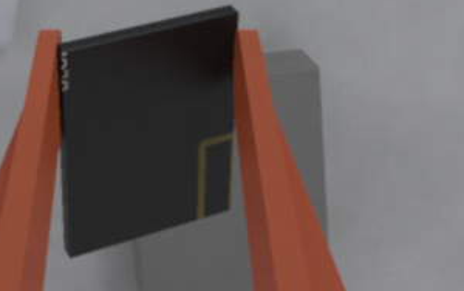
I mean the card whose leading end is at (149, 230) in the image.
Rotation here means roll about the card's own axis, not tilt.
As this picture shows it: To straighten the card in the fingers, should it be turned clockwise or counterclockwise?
Clockwise
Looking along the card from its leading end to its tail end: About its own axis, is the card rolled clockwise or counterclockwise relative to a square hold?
Clockwise
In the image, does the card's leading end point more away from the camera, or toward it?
Away
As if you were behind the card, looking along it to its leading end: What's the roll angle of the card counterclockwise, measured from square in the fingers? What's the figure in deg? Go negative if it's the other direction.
25
